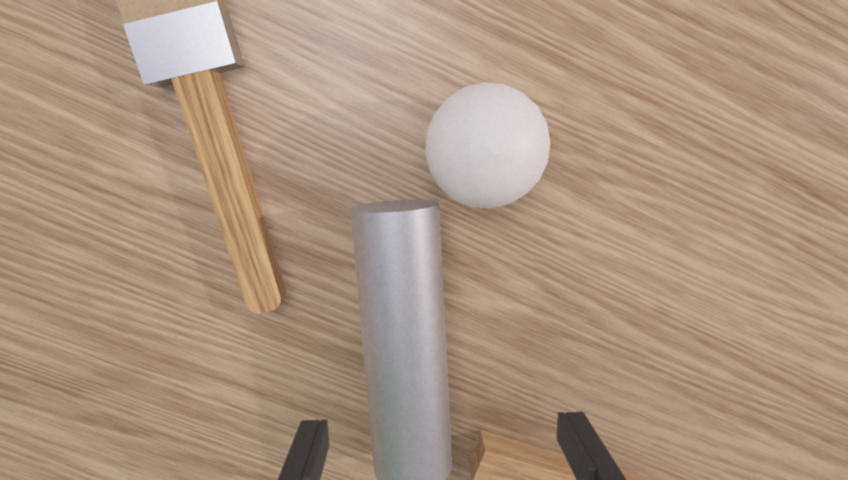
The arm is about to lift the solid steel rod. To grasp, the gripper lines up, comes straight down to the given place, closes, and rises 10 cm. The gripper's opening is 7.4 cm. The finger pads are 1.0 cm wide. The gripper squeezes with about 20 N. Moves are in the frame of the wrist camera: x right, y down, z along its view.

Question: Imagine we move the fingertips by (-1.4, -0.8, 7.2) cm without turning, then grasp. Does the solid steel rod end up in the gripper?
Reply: No.

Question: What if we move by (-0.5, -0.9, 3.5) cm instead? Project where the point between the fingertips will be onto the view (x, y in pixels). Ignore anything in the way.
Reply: (427, 370)

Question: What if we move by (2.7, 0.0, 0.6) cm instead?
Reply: (521, 421)

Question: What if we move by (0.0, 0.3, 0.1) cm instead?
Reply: (443, 438)
